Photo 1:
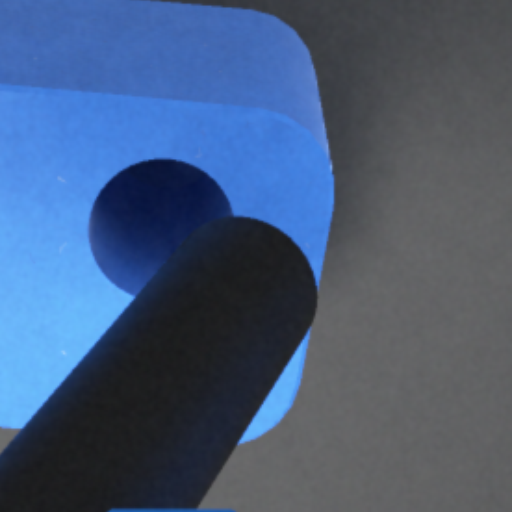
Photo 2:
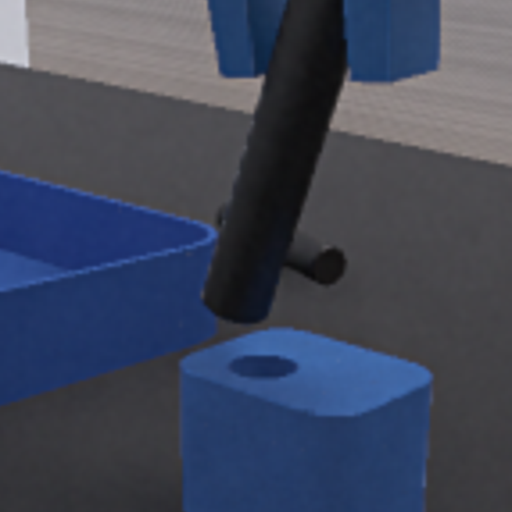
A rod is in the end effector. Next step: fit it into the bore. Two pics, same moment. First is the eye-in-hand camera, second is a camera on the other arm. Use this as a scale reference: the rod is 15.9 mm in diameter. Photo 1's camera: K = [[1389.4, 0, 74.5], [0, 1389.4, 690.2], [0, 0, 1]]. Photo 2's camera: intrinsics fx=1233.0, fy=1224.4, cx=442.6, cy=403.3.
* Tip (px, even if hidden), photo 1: (245, 288)
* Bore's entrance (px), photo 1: (161, 232)
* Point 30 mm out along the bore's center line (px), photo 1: (152, 360)
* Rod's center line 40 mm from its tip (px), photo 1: (99, 485)
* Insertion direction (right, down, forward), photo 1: [0.08, -0.65, 0.76]
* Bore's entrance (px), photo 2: (263, 366)
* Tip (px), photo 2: (234, 308)
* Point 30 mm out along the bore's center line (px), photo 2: (264, 239)
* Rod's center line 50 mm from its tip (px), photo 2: (295, 108)
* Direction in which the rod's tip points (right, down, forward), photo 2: [-0.34, 0.81, 0.48]
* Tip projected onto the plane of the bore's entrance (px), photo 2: (234, 357)
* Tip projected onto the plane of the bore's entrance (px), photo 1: (243, 241)
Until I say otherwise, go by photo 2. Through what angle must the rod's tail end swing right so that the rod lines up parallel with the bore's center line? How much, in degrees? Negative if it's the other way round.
-15
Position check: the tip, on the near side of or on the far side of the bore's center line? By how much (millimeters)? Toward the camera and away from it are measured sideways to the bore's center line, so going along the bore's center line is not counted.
Far side, 6.2 mm
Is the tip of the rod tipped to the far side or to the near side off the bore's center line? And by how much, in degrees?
Far side, 11°
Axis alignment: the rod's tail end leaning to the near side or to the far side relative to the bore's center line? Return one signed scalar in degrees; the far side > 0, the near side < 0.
-11
